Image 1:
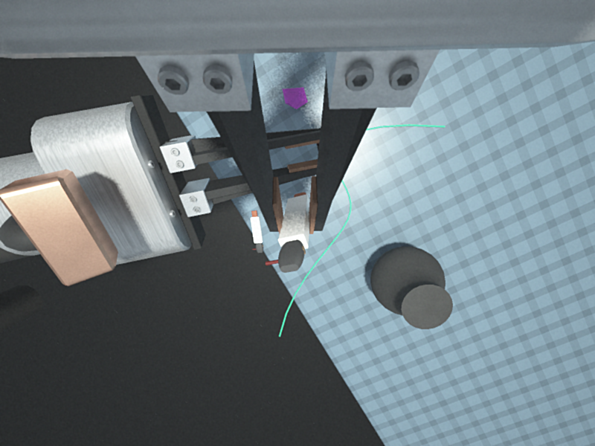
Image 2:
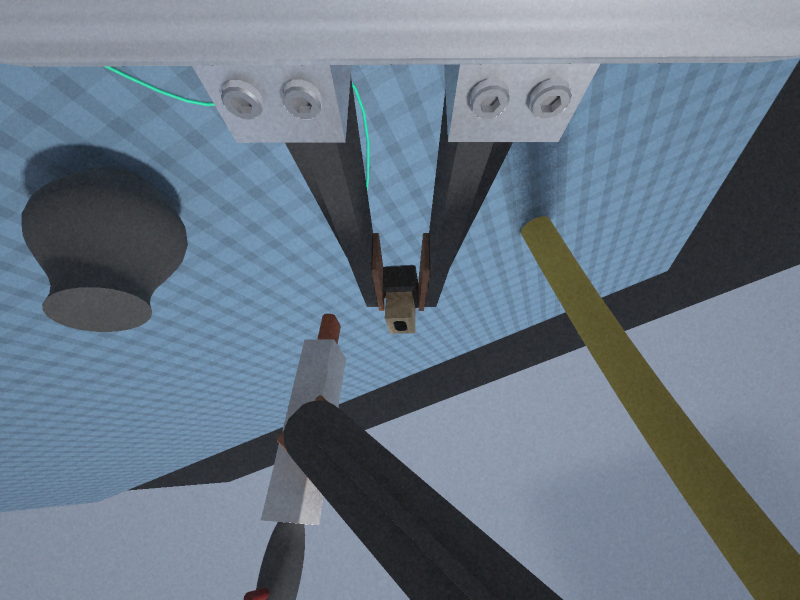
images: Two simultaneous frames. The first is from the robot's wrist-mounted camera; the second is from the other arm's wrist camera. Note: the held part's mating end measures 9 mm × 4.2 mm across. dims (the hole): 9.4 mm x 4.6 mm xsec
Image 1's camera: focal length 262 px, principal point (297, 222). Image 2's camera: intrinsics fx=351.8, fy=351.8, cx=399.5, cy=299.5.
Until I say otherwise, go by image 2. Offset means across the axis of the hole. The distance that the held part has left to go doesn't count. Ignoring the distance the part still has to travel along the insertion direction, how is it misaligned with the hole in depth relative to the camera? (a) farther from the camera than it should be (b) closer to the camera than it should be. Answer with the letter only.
b

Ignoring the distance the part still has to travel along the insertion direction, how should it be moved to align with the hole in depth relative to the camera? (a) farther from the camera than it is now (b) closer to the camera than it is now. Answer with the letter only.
a

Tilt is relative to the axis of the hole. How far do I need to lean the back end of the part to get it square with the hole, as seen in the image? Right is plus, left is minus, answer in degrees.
2.9°

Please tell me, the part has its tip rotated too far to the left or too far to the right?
Too far to the right.

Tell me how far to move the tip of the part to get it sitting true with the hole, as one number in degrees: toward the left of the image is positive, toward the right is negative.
2.9°

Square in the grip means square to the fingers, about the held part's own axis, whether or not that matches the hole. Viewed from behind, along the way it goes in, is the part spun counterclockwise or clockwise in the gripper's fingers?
counterclockwise

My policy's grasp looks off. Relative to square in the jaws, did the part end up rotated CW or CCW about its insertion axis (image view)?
CCW

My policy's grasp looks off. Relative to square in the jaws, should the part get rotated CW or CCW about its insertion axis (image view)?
CW

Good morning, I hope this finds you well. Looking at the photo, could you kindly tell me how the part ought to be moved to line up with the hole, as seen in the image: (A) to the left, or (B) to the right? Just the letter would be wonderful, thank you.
B

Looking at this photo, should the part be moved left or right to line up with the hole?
It should be moved right.

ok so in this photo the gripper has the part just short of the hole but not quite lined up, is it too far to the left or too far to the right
too far to the left

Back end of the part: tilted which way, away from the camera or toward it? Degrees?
Toward the camera, 5.1°
